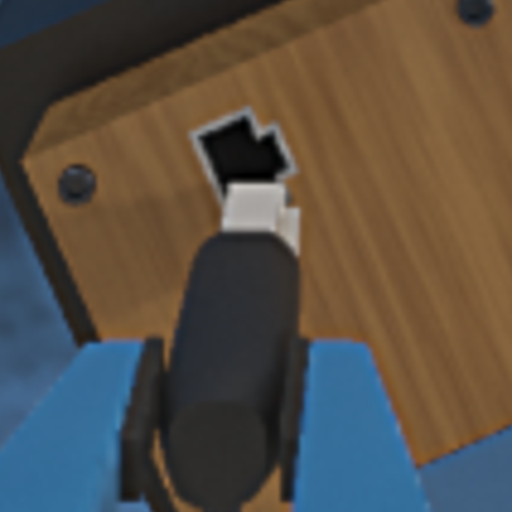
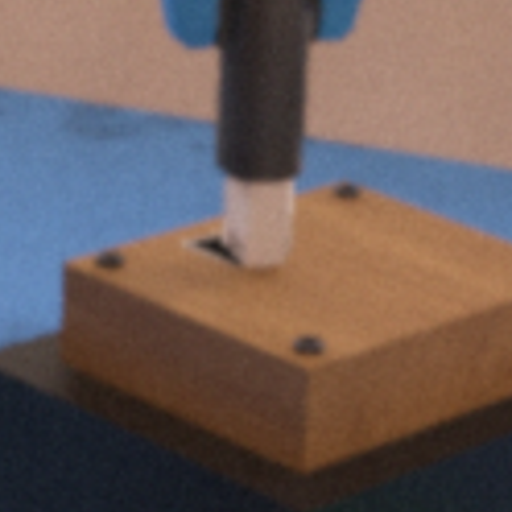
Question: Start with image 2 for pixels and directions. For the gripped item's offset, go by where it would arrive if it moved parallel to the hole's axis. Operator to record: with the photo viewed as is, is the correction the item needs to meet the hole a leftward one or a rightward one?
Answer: Leftward

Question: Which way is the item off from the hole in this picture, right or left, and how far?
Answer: Right, 4.5 mm

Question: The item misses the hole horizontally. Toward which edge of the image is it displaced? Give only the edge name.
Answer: right

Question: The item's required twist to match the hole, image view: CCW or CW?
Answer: CCW

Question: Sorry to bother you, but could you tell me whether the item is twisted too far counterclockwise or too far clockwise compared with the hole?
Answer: Clockwise

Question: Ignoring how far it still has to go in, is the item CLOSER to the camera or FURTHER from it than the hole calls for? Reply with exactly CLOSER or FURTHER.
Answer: CLOSER

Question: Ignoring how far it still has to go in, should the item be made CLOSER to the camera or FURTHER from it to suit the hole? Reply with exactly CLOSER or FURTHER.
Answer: FURTHER

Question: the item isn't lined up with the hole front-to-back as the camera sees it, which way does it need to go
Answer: back, away from the camera
